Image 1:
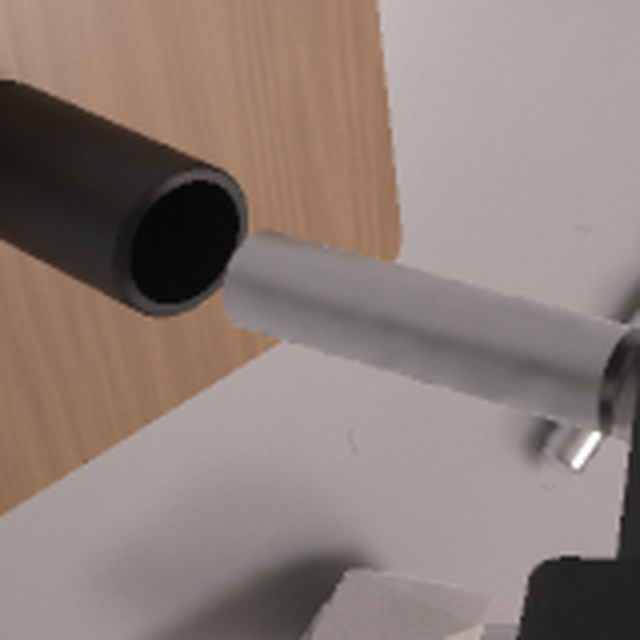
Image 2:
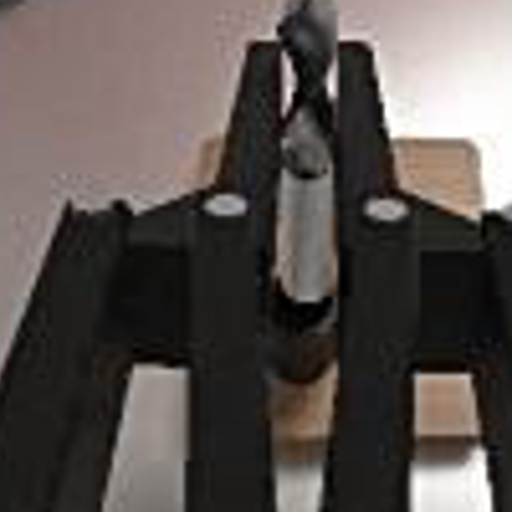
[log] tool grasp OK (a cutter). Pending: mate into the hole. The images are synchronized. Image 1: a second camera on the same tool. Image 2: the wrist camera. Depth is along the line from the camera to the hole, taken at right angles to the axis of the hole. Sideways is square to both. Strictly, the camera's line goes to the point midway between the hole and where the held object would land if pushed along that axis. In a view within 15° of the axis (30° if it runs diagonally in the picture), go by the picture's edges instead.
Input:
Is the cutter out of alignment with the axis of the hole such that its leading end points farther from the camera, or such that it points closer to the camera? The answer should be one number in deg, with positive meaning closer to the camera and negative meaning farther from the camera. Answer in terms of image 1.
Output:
7

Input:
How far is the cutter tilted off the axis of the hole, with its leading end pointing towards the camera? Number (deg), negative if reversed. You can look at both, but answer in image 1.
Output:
7

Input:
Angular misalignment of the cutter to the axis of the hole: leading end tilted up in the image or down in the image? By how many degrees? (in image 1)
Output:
down, 8°

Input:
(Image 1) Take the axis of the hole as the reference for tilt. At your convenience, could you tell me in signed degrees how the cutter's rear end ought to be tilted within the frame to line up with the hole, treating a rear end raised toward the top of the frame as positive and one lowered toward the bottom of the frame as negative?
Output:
-8°

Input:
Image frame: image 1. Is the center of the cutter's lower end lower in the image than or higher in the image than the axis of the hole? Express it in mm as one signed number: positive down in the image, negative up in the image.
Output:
0.3

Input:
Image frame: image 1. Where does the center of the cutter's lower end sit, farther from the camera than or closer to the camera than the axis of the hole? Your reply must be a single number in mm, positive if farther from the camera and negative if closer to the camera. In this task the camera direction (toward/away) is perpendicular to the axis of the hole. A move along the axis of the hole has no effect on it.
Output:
1.1
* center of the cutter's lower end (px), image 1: [249, 276]
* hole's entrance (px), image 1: [186, 242]
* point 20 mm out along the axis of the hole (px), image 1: [347, 319]
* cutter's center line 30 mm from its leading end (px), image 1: [554, 362]
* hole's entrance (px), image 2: [301, 302]
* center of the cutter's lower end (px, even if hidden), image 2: [307, 284]
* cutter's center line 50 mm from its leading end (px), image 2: [307, 100]
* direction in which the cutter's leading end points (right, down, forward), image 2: [0.03, 0.68, 0.73]
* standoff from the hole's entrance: 7.3 mm
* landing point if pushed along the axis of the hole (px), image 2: [306, 299]
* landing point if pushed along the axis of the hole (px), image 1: [193, 249]
